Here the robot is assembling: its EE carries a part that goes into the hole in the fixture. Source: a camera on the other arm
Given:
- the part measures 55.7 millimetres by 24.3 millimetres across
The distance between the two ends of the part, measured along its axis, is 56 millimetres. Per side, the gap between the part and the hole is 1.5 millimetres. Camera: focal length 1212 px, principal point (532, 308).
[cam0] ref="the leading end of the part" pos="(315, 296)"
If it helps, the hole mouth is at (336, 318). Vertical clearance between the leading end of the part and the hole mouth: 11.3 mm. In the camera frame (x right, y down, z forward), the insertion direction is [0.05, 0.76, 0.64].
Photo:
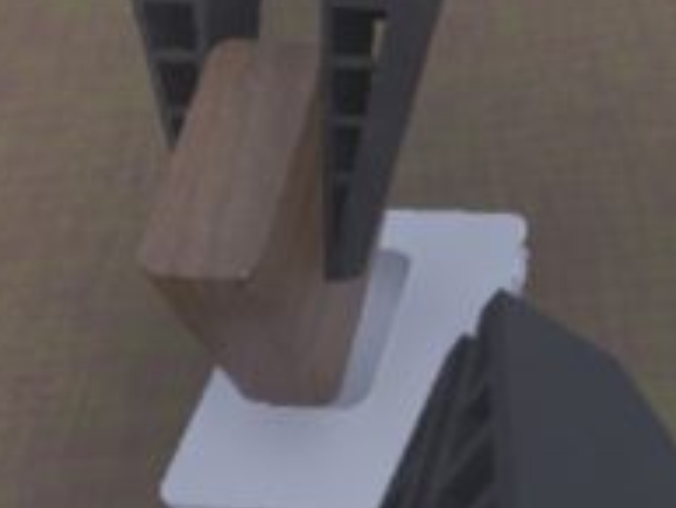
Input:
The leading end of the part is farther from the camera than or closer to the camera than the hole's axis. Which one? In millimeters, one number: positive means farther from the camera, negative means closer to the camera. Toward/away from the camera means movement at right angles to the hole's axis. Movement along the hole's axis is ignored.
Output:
-4.2

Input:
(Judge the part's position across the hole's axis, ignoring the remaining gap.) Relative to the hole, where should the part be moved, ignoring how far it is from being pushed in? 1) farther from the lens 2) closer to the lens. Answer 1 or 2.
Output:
1

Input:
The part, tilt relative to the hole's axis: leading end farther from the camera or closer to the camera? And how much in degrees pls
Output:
Farther, 18.3°

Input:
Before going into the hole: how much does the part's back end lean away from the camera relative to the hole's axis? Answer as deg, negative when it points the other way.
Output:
-18.3

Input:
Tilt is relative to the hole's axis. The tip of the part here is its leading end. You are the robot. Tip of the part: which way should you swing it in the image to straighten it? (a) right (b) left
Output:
b

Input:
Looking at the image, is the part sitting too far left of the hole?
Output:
Yes
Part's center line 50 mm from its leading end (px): (242, 168)
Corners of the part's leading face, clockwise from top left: (297, 195), (389, 200), (335, 409), (235, 399)
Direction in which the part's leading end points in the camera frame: [0.13, 0.49, 0.86]
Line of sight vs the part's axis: 34.8°
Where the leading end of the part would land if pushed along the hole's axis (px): (323, 333)
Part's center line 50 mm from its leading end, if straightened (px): (275, 107)
